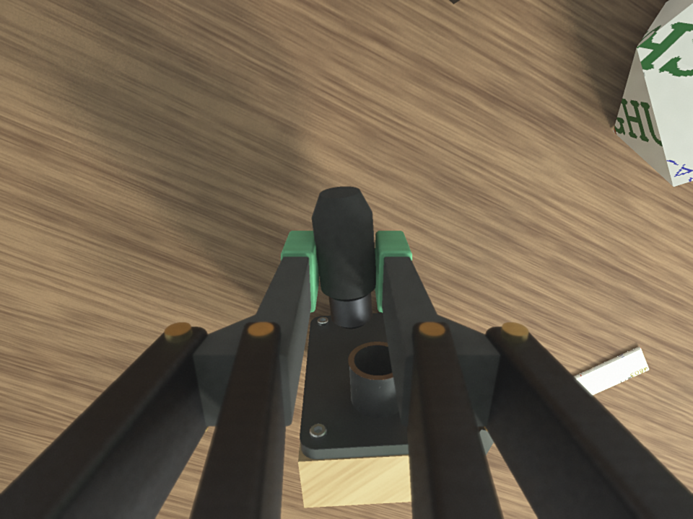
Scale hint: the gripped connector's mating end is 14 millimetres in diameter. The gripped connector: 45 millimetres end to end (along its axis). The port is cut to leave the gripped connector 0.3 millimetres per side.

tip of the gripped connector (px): (352,320)
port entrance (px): (377,359)
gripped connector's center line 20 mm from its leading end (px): (347,268)
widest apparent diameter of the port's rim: 48 px
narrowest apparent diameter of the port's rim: 31 px
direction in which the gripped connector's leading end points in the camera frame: [0.09, 0.90, 0.43]
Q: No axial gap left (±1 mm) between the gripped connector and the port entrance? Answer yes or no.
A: no
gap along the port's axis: 4 mm
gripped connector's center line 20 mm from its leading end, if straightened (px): (350,267)
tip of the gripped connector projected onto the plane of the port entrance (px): (352,330)
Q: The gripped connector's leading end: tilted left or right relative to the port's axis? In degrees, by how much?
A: 3° right
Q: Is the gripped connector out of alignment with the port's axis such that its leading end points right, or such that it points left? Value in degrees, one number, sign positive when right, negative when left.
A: 3
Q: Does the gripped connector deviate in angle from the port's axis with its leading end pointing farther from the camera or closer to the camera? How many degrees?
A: 1° farther
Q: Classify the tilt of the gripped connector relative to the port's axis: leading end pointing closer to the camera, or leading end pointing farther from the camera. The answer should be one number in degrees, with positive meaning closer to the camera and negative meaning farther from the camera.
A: -1
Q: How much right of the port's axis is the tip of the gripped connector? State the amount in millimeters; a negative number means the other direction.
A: -8
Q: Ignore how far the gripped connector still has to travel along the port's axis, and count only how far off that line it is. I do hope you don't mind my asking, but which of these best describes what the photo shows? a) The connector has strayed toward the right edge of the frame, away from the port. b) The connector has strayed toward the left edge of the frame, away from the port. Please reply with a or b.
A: b
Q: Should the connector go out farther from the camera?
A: No
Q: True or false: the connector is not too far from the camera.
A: False
